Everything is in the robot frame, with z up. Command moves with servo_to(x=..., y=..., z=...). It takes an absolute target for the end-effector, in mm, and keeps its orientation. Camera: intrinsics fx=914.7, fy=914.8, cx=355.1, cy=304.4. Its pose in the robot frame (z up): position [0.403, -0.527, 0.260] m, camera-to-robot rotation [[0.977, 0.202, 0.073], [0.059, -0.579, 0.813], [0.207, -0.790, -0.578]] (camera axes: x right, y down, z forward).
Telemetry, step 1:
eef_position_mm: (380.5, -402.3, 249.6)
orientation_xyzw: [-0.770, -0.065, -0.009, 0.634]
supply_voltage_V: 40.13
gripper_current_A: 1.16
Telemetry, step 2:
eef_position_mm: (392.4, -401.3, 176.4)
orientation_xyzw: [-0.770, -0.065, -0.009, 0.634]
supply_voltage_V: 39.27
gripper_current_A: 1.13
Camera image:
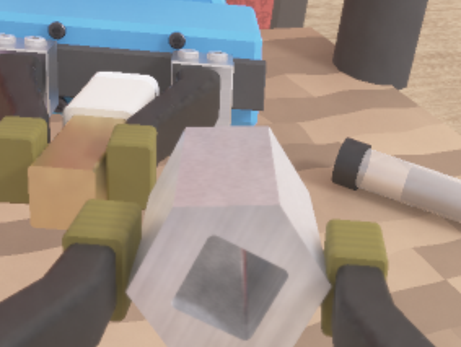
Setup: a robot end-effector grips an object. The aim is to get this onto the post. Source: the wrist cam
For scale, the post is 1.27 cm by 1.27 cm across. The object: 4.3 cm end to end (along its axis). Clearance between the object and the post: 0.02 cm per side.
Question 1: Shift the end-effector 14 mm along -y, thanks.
servo_to(x=392.4, y=-415.3, z=176.4)

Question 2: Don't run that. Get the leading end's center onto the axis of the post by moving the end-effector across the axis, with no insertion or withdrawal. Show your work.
Now at (392.4, -401.3, 176.4)
Move by (-31.6, -4.8, -9.3)
x: 392.4 - 31.6 = 360.8
y: -401.3 - 4.8 = -406.1
z: 176.4 - 9.3 = 167.1
Final answer: servo_to(x=360.8, y=-406.1, z=167.1)
